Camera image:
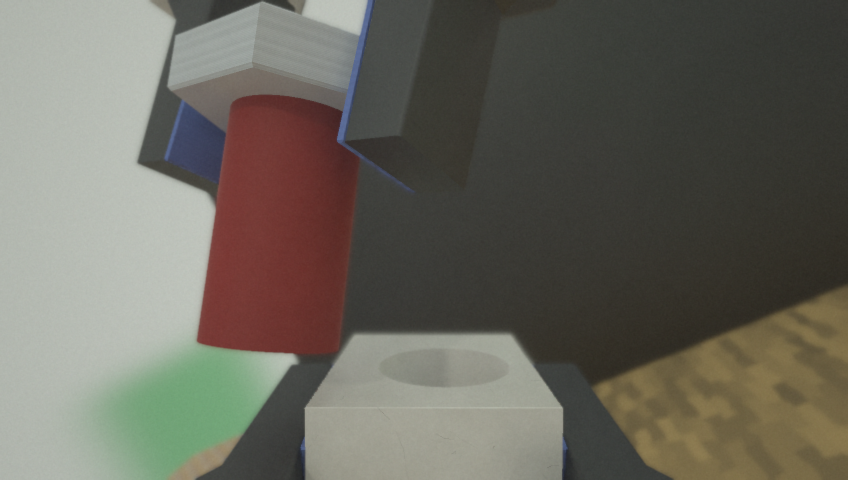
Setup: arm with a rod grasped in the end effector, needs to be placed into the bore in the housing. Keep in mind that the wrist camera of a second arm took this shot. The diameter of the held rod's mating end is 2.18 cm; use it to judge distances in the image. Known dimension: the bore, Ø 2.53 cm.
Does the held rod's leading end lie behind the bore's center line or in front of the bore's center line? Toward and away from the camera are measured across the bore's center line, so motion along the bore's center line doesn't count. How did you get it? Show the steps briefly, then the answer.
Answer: Leading end at (270, 345), bore at (444, 365)
Gap along the axis ≈ 8.2 mm
Pushed straight in, it lands at (271, 395)
Its miss has a component of 22.4 px toward the viewer
Scale that way ≈ 1.79 px/mm
Offset = 22.4 / 1.79 = 12.5 mm
So: In front
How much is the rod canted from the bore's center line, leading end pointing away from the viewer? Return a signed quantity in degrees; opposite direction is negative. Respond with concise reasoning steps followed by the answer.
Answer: If it were straight, the rod would be seen about 76° from end-on
It's seen about 84° from end-on
Its back end leans 84 - 76 = 8° away from the viewer, so its leading end points toward the viewer
So: -8
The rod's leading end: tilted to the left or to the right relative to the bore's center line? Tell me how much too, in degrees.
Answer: 6 degrees left
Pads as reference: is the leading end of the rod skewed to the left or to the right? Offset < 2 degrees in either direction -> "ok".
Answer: ok
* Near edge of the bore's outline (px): (455, 387)
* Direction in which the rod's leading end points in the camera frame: [-0.09, 0.99, -0.12]
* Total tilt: 11 degrees
